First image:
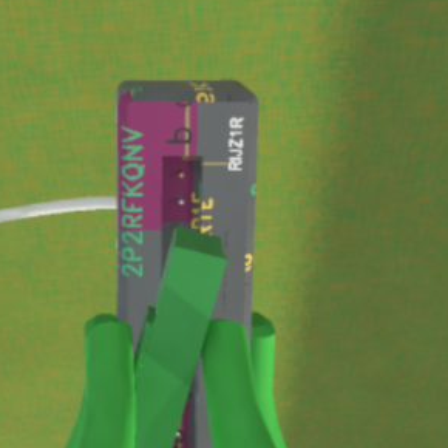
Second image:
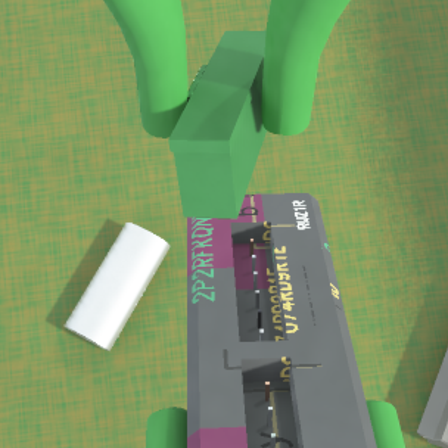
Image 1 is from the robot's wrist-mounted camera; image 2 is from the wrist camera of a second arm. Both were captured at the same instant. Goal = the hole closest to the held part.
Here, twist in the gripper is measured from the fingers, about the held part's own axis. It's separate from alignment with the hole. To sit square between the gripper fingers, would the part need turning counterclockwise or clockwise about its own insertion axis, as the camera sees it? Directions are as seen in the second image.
Counterclockwise

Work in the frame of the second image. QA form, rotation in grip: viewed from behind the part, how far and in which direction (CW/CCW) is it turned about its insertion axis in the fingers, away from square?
13.8° CW

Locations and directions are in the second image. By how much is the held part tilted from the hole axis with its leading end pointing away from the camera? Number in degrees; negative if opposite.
1.0

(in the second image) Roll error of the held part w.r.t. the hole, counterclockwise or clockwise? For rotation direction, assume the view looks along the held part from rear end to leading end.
Clockwise

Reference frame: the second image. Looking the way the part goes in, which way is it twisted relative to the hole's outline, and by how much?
Clockwise, 13.9°

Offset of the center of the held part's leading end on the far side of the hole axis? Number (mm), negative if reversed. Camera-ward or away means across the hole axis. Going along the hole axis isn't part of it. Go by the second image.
-6.6

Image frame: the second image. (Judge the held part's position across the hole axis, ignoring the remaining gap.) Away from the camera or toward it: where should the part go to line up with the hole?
Away from it

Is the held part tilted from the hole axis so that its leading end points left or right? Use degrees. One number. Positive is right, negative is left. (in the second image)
5.1

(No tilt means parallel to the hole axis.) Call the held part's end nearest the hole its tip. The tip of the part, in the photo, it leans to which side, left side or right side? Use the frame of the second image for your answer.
right
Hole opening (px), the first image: (181, 243)
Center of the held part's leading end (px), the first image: (171, 327)
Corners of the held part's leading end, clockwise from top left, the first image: (175, 225), (221, 236), (167, 423), (124, 413)
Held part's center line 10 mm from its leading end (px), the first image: (170, 350)
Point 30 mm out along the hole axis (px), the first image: (195, 293)
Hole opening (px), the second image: (256, 276)
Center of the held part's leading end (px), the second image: (234, 155)
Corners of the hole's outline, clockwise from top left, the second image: (230, 222), (270, 221), (287, 340), (239, 342)
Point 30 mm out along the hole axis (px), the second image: (258, 142)
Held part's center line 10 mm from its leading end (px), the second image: (229, 102)
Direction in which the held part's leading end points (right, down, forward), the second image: [0.08, 0.80, 0.59]
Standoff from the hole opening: 30.9 mm
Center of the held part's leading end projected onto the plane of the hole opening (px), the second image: (235, 296)
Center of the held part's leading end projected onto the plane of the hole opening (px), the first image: (160, 271)
